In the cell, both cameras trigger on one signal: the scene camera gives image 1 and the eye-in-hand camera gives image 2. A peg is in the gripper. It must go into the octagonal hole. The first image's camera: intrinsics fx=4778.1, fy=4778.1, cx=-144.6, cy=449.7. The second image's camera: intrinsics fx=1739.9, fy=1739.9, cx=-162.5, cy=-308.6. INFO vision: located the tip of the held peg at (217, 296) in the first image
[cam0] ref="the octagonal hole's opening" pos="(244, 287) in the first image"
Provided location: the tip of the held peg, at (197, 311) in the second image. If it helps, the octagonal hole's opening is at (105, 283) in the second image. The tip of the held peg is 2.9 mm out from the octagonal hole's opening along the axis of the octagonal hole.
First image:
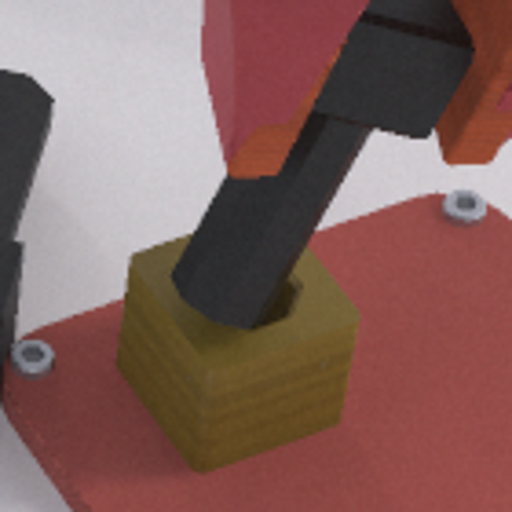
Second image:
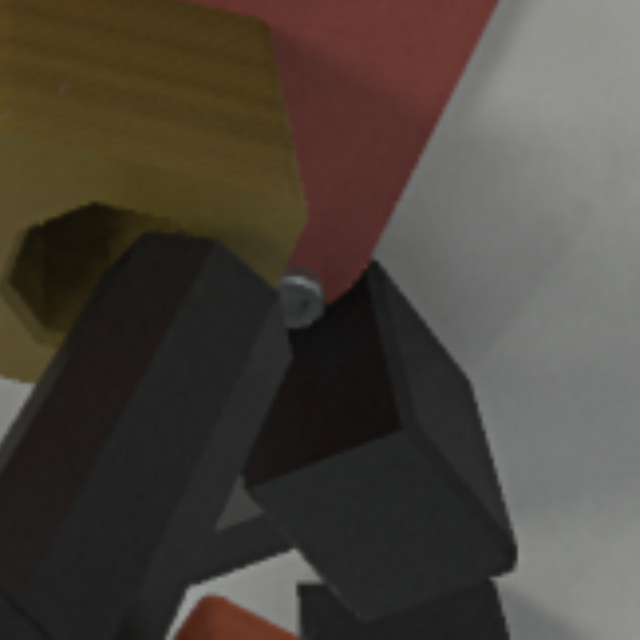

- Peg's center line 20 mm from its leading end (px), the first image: (287, 172)
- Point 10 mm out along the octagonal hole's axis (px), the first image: (253, 233)
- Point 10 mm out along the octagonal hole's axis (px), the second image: (111, 399)
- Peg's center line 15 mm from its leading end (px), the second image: (116, 465)
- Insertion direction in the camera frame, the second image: [0.09, -0.45, 0.89]
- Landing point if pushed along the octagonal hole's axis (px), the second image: (193, 279)
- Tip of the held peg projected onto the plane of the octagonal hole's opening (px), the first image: (215, 312)
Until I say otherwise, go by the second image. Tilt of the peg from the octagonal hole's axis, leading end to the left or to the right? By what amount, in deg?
24° right
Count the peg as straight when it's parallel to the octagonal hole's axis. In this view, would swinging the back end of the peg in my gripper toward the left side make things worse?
Yes
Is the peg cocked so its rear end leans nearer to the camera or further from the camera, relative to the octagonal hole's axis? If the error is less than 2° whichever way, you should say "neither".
Nearer
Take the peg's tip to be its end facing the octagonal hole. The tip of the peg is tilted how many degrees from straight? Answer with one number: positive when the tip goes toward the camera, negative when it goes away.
-7°
